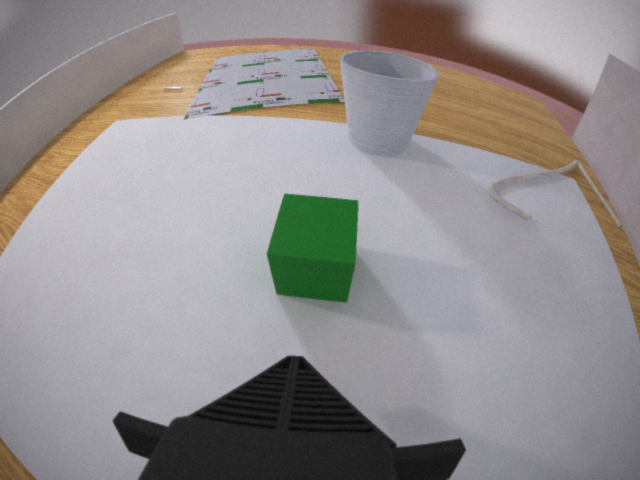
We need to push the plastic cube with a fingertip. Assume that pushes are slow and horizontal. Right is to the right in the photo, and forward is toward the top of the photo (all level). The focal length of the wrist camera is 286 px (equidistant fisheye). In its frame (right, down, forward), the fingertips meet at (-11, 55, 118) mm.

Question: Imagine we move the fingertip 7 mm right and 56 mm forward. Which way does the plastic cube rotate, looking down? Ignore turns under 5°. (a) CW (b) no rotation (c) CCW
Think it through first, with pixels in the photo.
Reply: The push goes from (295, 363) to (313, 259).
In the photo, it goes mostly up.
The center of mass is at (316, 249). Projected to the push's height, it's at (316, 241).
The push's line passes through the center of mass.
Pushing up, through the center of mass, slides it with almost no turn.
Answer: b

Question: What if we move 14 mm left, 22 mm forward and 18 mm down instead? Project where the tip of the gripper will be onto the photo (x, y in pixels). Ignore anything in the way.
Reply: (273, 331)

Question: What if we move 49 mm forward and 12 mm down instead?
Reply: (300, 282)

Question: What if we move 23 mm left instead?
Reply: (245, 361)
